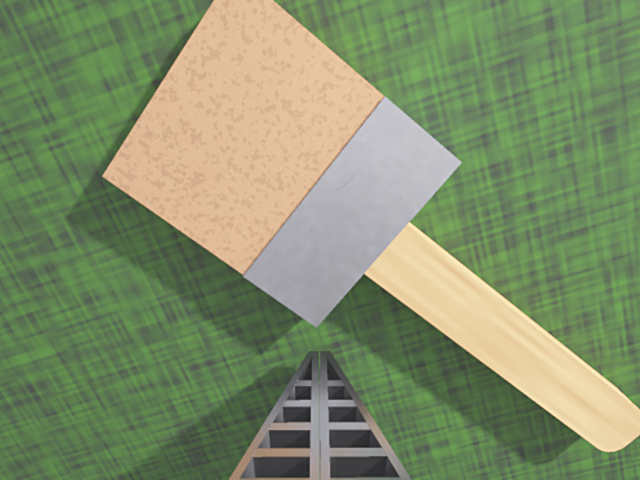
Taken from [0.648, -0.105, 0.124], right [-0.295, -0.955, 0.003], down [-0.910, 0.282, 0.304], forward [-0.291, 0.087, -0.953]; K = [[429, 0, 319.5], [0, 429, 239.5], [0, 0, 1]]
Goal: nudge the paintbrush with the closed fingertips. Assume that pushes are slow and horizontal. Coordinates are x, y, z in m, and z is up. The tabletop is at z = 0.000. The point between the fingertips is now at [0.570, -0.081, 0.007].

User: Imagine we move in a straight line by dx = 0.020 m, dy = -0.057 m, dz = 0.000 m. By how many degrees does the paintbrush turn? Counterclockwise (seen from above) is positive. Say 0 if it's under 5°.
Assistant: 22

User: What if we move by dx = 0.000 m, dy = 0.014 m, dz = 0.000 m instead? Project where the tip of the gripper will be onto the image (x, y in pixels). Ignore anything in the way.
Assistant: [277, 382]
